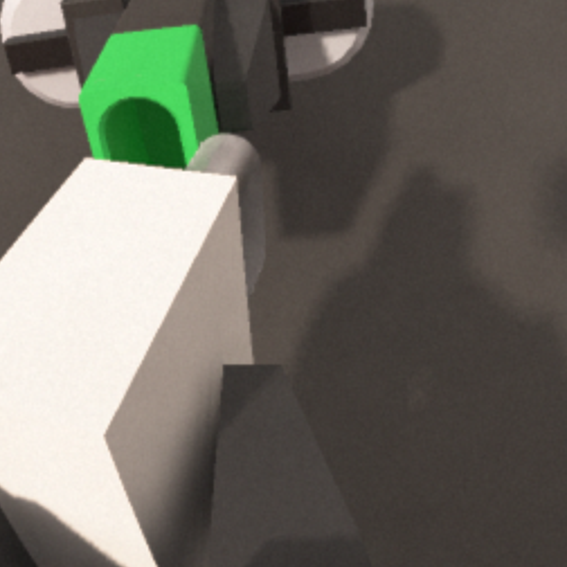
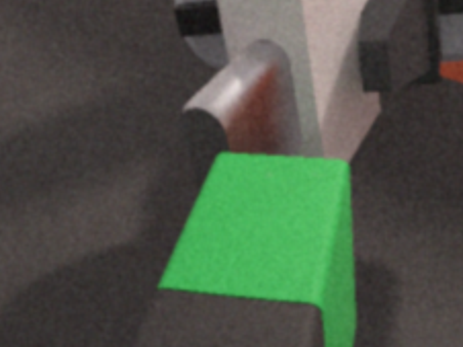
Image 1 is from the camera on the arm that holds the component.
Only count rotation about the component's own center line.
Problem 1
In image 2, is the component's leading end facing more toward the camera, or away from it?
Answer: toward
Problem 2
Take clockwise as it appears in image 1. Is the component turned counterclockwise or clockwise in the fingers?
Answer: counterclockwise
